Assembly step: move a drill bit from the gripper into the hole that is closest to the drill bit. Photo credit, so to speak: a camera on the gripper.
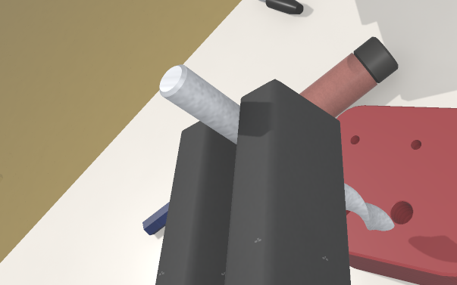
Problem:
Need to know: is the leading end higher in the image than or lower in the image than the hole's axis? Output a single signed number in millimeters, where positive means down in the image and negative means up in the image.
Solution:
7
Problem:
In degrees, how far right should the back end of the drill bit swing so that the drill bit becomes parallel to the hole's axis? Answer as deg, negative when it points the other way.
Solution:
4
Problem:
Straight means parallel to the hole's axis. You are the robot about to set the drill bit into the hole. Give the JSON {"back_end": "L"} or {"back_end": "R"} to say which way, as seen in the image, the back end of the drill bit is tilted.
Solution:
{"back_end": "L"}
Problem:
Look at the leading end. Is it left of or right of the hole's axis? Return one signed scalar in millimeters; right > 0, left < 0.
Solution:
-3
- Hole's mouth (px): [401, 212]
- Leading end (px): [383, 225]
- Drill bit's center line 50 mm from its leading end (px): [282, 155]
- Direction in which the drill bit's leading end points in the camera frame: [0.56, 0.53, 0.64]
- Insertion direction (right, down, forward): [0.50, 0.56, 0.66]
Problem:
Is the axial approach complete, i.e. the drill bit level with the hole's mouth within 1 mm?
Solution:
No
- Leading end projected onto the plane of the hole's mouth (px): [394, 235]
